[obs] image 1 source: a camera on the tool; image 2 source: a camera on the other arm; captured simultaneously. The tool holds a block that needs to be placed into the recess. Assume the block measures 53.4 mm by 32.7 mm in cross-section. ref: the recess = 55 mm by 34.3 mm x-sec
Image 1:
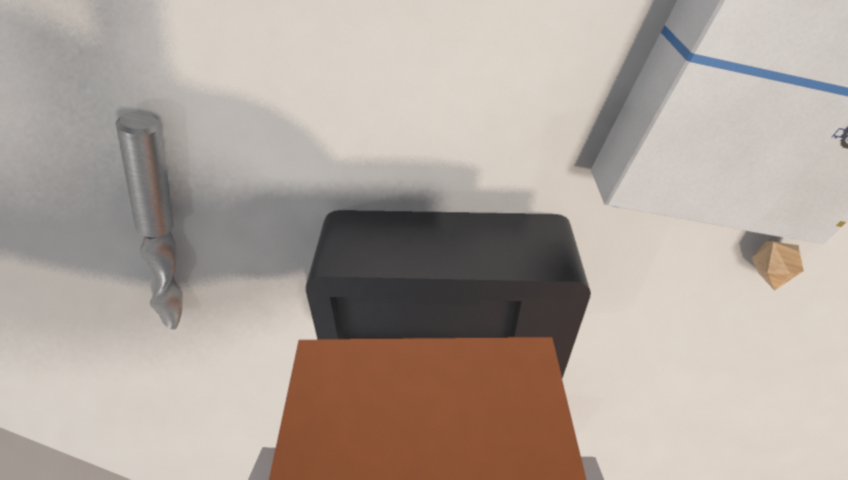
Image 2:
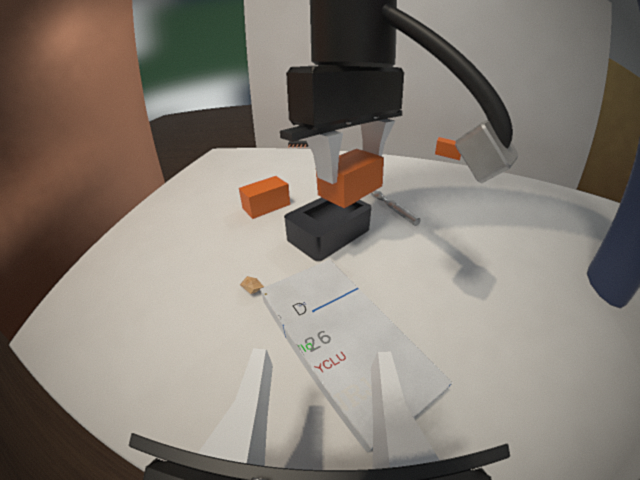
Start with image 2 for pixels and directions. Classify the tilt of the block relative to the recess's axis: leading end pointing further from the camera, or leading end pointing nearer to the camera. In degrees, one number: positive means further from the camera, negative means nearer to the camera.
1
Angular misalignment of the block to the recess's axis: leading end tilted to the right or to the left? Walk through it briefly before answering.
Leading end at (351, 190)
30 mm back along its center line: (350, 160)
If it were straight, that would be at (352, 160)
The difference has a component of 1.4 px to the left
At about 1.15 px/mm, that's 1.4 / 1.15 = 1.2 mm
Its rear end leans asin(1.2 / 30) = 2° that way, so its leading end points to the right
Final answer: right
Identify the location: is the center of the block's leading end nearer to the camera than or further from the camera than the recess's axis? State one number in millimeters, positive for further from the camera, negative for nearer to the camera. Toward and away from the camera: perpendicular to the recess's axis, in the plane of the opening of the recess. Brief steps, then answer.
Image 2: leading end at (351, 190), recess at (333, 208)
Image 1: leading end at (425, 379), recess at (425, 335)
Let g be the gap along the axis, d the offset away from image 2's camera, and s the offset to the right in image 2
s ≈ 16.2 mm
In image 2 it looks 16.9 mm out along the axis: 0.86 g + 0.52 d - 0.02 s = 16.9
In image 1 it looks 0.4 mm across the axis (right is positive): -0.72 d - 0.69 s = 0.4
Solving: g = 29.8 mm, d = -16.1 mm
Final answer: -16.1
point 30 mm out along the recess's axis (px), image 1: (422, 428)
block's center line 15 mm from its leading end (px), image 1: (426, 443)
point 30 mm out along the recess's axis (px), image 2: (334, 182)
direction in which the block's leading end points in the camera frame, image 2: [0.06, 0.78, 0.62]
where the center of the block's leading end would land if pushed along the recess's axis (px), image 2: (349, 217)
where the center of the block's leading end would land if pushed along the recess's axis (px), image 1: (428, 285)
